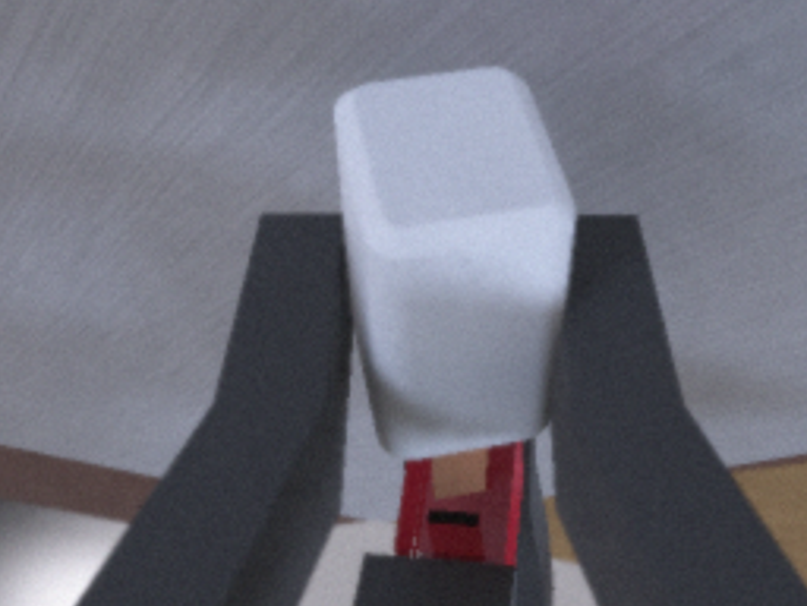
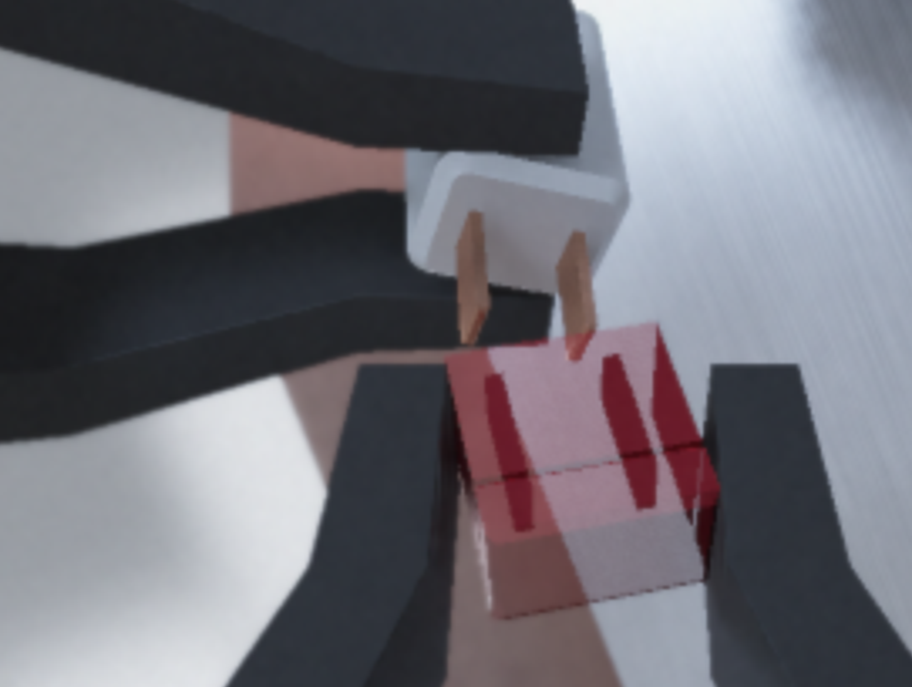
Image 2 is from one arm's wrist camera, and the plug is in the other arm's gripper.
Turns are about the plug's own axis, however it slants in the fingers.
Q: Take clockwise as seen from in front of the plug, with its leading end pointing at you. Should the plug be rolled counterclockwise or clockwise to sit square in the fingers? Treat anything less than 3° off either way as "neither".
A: counterclockwise

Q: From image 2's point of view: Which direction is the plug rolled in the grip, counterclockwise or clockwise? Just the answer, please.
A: clockwise

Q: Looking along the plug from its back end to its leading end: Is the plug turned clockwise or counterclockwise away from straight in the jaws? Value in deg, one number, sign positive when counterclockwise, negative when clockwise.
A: +12
